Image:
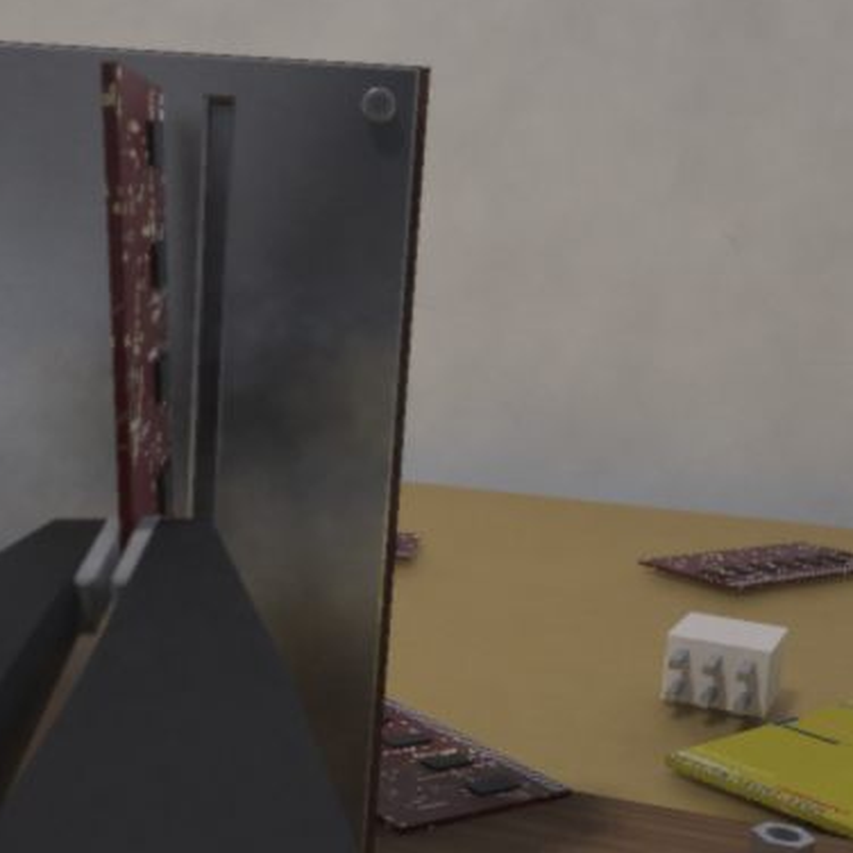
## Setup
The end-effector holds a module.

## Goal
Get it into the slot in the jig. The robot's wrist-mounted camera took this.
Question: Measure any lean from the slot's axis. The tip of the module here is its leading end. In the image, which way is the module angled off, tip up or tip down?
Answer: Tip up
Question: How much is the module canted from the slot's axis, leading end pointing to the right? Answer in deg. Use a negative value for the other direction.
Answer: 0
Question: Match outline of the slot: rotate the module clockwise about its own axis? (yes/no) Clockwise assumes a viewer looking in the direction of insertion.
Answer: Yes
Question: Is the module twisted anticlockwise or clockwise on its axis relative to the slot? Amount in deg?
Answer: Anticlockwise, 3 degrees
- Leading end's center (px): (167, 464)
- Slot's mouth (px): (204, 454)
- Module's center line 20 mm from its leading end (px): (150, 498)
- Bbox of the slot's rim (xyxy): [181, 107, 230, 767]
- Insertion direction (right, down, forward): [0.01, -0.21, 0.98]
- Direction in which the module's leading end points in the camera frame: [0.00, -0.27, 0.96]
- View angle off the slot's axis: 9 degrees
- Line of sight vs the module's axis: 13 degrees
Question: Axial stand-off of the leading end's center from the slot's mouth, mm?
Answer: Can't tell exactly from nearly end-on: probably 4 to 25 mm. A side view would settle it.
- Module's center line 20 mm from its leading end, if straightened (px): (149, 488)
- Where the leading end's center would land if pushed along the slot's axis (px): (176, 452)
